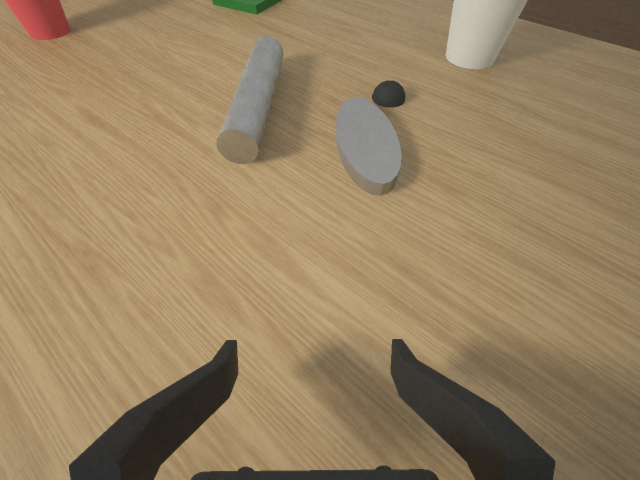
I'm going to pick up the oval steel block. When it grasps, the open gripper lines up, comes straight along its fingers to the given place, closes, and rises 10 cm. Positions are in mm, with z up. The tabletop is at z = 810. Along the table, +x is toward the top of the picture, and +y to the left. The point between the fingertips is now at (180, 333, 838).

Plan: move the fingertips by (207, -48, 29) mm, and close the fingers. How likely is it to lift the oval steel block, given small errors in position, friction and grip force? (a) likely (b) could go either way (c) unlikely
c

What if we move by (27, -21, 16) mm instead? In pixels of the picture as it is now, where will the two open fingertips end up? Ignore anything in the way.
(283, 289) and (431, 289)

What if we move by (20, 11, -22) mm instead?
(230, 335) and (360, 334)

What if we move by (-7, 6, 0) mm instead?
(223, 373) and (380, 372)

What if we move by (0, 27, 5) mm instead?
(176, 353) and (334, 352)
